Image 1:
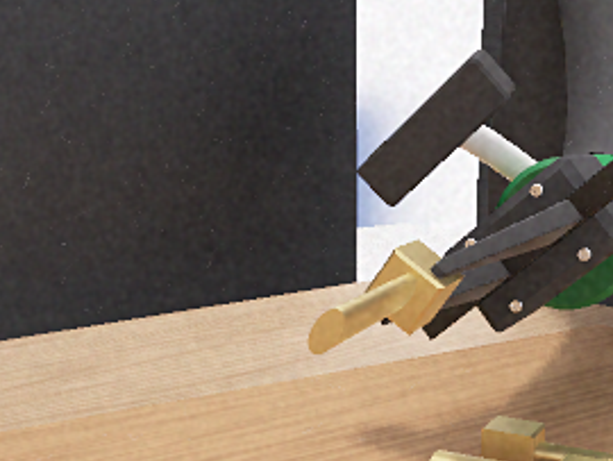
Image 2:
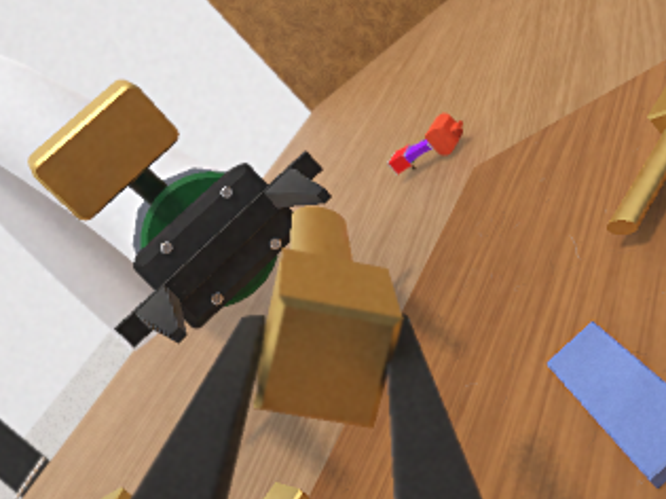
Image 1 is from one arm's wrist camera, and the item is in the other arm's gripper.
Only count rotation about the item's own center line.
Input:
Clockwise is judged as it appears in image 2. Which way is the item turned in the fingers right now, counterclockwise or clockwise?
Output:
Clockwise

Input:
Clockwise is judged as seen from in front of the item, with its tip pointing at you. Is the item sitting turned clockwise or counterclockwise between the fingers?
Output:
Counterclockwise
